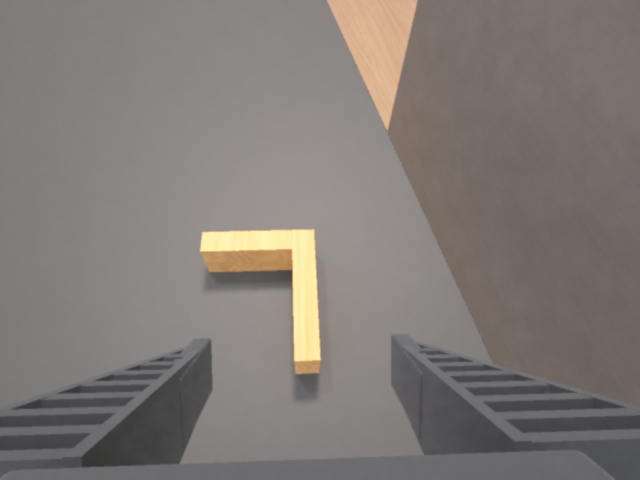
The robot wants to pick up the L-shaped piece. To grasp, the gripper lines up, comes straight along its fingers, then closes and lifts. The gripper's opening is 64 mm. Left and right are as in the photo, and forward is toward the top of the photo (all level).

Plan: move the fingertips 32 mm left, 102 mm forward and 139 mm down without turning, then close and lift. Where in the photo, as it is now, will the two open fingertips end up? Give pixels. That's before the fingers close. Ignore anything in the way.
(223, 278) and (306, 277)

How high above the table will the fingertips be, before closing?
13 mm

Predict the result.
A finger hits the L-shaped piece on the way in.

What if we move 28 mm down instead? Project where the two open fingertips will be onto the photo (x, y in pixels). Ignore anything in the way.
(225, 382) and (378, 378)

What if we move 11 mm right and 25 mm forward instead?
(249, 300) and (412, 297)
